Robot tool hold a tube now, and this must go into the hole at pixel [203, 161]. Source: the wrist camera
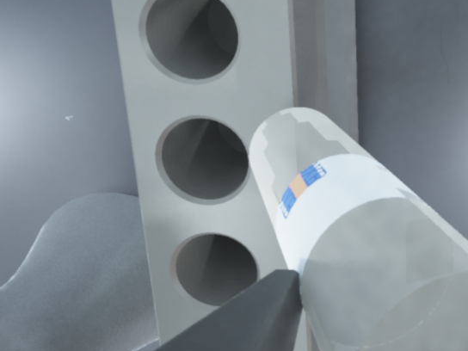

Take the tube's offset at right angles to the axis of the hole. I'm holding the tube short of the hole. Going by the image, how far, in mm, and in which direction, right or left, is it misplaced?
31 mm, right

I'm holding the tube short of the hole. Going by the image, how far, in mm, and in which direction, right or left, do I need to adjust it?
31 mm, left

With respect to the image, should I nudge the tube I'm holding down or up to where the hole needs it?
down

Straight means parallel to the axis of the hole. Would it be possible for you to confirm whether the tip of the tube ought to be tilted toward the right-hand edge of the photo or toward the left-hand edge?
It ought to be tilted toward the right-hand edge.
